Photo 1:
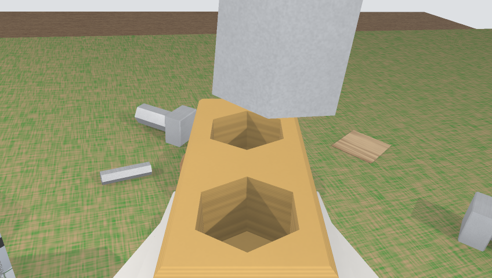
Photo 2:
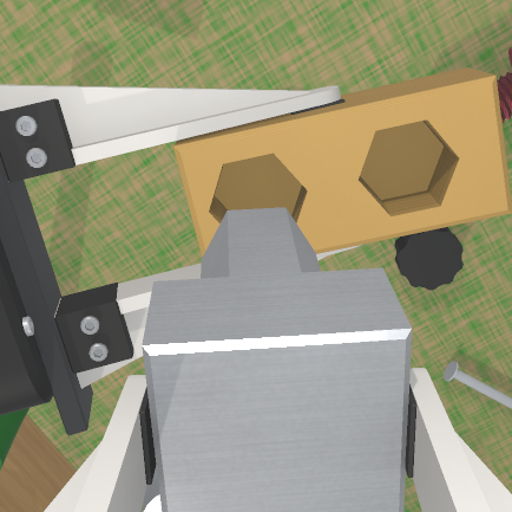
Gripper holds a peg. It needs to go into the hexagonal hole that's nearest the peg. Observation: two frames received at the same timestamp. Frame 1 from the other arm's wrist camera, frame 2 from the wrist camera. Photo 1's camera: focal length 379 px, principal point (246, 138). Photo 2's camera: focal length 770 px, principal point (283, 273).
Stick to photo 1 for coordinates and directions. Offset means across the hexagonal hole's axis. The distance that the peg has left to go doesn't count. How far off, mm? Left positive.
-5.5 mm
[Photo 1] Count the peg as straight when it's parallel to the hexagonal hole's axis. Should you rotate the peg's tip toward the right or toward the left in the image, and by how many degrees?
Toward the right, 6°
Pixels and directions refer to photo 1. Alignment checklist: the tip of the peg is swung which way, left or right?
left
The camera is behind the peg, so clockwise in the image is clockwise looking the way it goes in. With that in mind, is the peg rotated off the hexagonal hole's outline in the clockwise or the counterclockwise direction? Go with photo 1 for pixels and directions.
It's rotated off in the clockwise direction.
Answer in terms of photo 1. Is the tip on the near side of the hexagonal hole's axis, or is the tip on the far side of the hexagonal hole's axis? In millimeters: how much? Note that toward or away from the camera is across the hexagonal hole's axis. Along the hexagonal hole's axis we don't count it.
Near side, 0.1 mm
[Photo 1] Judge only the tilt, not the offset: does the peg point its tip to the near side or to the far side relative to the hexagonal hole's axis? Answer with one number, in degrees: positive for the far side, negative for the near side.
-3
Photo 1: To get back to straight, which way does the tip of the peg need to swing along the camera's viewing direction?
Away from the camera
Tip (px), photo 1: (276, 92)
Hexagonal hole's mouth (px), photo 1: (247, 209)
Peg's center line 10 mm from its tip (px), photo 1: (284, 40)
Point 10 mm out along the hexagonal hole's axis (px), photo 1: (247, 174)
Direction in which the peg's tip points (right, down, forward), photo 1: [-0.11, 0.88, 0.46]
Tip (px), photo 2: (258, 255)
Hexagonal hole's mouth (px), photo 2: (257, 201)
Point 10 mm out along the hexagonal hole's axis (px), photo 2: (257, 210)
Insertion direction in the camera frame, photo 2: [-0.01, -0.32, 0.95]
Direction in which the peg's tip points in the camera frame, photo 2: [-0.08, -0.41, 0.91]
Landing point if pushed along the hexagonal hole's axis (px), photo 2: (261, 222)
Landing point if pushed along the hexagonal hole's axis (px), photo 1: (271, 210)
